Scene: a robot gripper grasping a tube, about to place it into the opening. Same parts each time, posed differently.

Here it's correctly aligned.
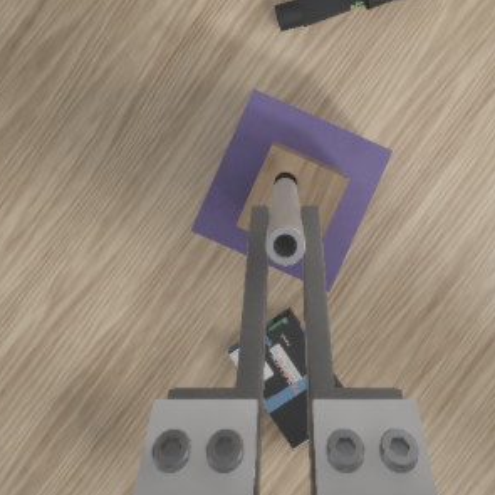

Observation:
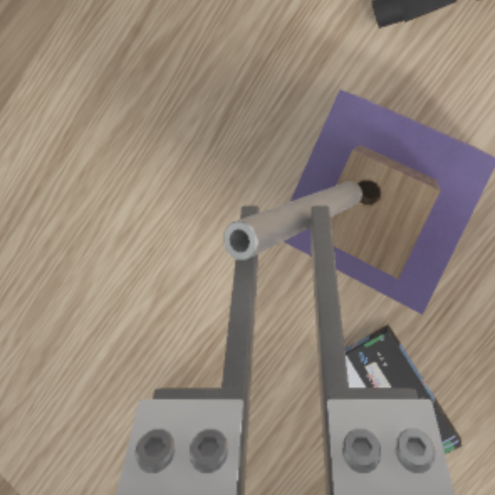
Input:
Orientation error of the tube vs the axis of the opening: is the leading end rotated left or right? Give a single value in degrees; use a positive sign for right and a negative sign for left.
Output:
11
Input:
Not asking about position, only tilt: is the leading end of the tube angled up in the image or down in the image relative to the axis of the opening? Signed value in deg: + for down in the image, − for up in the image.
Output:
0
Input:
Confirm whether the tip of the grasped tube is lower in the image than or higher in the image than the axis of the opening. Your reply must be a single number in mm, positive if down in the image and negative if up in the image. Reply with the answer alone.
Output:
-0.2

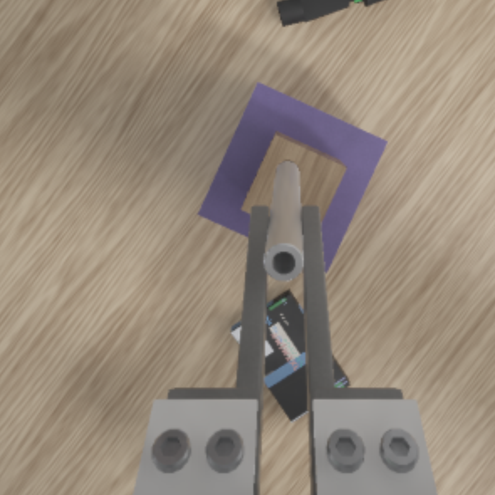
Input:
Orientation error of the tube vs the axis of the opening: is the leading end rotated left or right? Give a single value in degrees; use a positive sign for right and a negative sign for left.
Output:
1
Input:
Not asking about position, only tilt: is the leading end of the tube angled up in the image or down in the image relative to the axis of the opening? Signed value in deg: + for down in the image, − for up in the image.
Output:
-6
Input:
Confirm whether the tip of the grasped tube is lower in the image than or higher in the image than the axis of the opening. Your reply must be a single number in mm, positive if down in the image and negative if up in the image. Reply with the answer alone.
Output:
-3.4

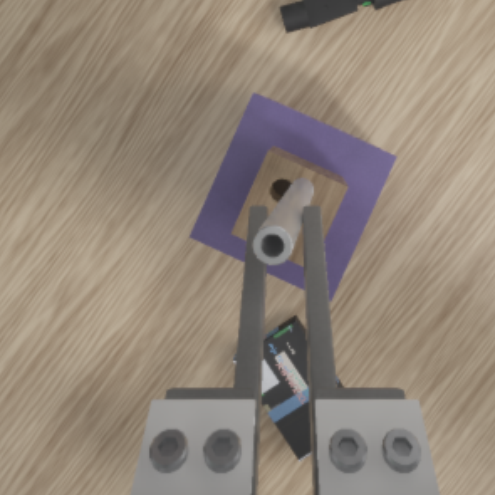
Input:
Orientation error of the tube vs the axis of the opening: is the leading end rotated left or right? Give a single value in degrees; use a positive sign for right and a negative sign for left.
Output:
4
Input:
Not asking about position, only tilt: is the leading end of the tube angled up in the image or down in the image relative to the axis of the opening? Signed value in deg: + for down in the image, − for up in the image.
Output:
0
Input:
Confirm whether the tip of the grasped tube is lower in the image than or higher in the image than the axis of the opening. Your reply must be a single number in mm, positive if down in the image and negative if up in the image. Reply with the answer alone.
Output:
-1.8
